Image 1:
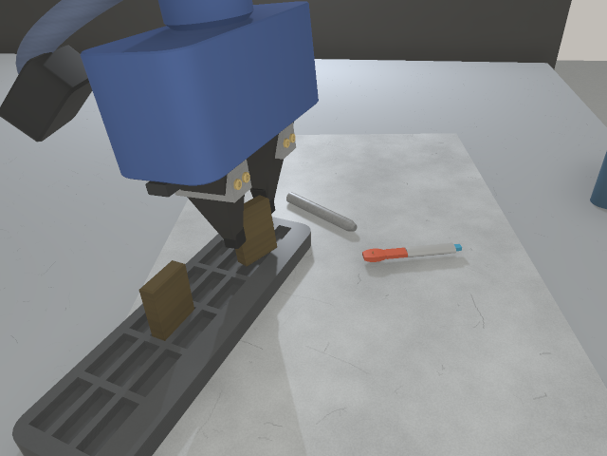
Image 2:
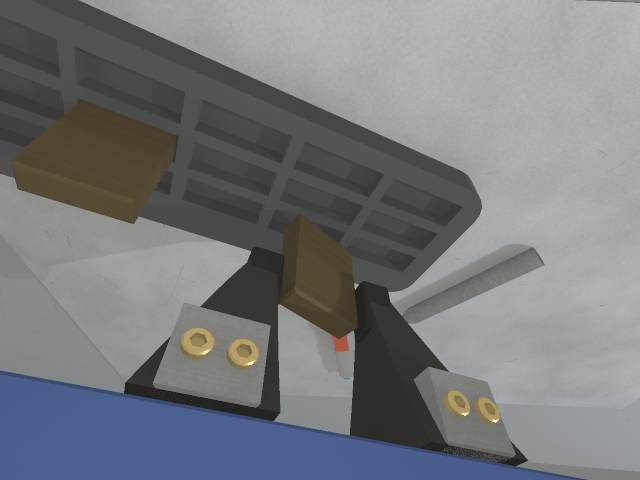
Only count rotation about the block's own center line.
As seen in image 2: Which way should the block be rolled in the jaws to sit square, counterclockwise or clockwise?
counterclockwise
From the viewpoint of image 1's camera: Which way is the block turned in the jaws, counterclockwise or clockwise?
clockwise
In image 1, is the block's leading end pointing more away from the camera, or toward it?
away
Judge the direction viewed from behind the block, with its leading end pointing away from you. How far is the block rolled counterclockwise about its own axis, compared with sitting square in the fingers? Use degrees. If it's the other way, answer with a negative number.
-20.1
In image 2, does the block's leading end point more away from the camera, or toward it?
away
